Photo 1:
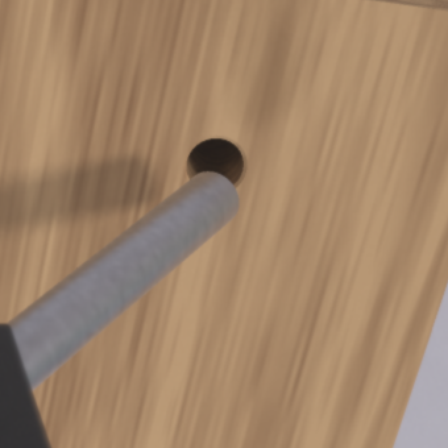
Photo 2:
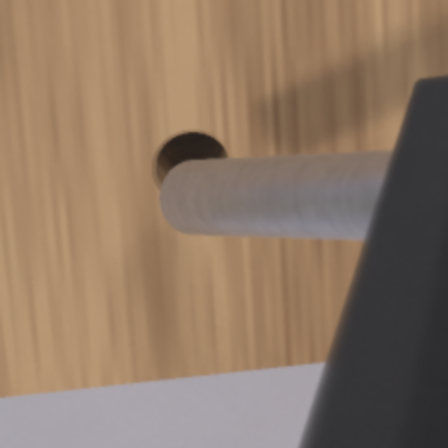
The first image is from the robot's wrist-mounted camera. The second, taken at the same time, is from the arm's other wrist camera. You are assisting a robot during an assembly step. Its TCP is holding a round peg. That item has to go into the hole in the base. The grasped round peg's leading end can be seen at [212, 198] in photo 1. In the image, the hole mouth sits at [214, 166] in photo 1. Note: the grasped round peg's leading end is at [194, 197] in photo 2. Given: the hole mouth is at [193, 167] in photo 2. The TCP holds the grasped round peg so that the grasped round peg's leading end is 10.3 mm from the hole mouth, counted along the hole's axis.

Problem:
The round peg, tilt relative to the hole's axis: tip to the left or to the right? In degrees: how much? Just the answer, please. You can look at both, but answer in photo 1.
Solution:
27° right
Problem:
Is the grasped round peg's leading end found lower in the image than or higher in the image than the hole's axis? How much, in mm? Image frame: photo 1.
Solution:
1 mm lower
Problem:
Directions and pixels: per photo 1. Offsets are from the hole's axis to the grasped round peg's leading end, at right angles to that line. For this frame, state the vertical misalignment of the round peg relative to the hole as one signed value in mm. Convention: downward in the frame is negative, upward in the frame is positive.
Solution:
-1 mm
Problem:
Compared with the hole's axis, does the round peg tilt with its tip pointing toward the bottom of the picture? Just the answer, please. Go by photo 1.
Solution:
No
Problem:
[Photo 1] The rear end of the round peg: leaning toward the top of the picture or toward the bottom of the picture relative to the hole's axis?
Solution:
Down
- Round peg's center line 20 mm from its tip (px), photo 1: [106, 285]
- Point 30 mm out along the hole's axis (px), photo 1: [213, 238]
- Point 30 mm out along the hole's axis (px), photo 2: [205, 314]
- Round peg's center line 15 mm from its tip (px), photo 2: [285, 196]
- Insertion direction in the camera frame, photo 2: [-0.25, -0.28, 0.93]
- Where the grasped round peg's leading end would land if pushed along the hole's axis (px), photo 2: [191, 155]
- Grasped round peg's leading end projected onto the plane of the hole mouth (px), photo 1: [213, 176]
